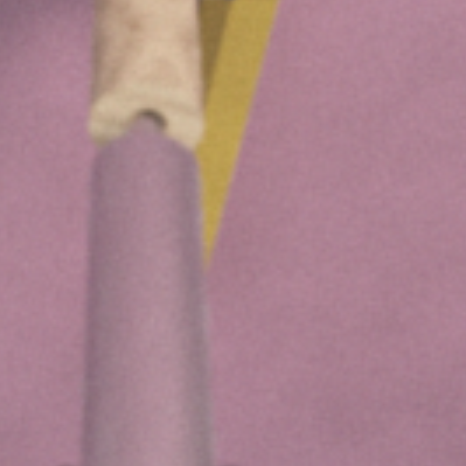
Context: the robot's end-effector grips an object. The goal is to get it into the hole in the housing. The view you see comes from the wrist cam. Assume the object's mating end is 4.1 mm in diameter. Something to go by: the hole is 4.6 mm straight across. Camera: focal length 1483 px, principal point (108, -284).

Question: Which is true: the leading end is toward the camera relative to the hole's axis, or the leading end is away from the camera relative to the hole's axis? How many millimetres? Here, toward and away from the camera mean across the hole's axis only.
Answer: toward, 3.7 mm

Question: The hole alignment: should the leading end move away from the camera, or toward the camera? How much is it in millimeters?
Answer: away, 3.7 mm

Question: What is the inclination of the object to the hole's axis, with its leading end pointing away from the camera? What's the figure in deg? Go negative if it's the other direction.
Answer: 0.0

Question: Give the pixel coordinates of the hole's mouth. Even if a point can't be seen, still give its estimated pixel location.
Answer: (146, 125)

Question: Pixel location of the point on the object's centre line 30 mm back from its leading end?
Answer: (147, 369)

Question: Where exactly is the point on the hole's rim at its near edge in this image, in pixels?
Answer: (145, 109)

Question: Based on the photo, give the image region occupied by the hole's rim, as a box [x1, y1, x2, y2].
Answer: [125, 109, 166, 140]

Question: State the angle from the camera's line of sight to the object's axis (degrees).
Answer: 43.9 degrees

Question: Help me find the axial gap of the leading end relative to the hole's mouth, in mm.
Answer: 4.0 mm

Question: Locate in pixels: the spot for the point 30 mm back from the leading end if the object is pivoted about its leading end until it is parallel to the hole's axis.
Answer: (147, 369)

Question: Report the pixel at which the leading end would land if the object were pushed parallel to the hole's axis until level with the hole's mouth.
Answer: (144, 100)
